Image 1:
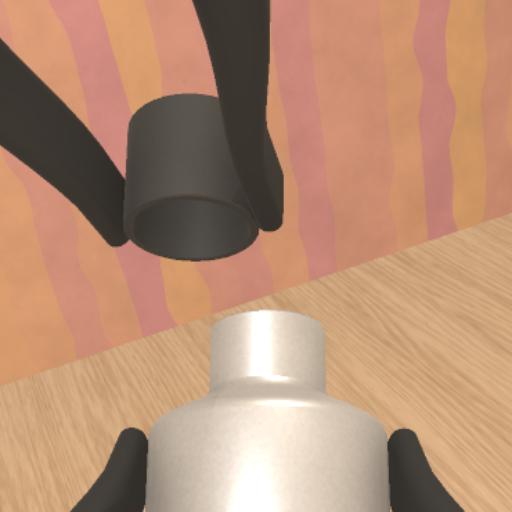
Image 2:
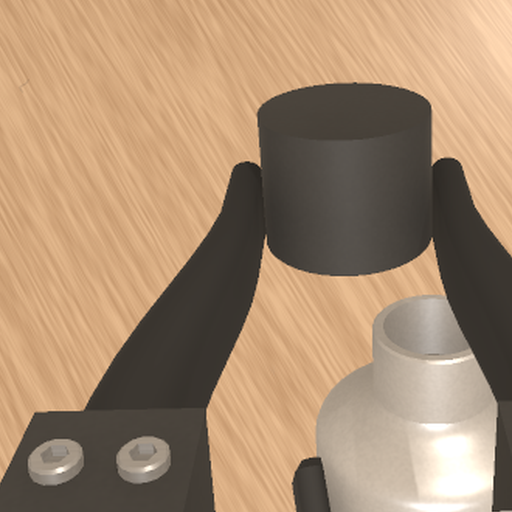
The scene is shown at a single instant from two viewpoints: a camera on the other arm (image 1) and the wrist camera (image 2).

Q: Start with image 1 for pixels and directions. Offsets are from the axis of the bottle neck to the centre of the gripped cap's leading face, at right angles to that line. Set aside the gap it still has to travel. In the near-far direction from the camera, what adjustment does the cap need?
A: Move it farther from the camera.

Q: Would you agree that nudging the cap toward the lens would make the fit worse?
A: Yes
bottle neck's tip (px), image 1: (267, 330)
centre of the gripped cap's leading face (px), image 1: (191, 231)
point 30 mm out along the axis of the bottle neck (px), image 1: (267, 199)
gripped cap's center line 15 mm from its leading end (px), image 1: (192, 168)
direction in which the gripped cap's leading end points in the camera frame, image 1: [0.00, 0.96, -0.29]
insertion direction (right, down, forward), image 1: [-0.01, 0.96, -0.29]
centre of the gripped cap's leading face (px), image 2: (349, 236)
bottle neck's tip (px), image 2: (434, 325)
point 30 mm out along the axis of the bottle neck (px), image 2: (435, 177)
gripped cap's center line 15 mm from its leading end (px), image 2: (346, 155)
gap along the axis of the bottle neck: 21.7 mm
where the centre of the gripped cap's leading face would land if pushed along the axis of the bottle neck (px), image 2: (352, 343)
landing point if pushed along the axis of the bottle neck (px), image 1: (188, 328)

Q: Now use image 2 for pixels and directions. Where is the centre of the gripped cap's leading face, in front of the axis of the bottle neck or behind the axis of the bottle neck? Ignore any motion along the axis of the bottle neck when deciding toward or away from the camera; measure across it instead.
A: in front

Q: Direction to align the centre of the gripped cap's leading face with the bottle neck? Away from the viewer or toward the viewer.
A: away
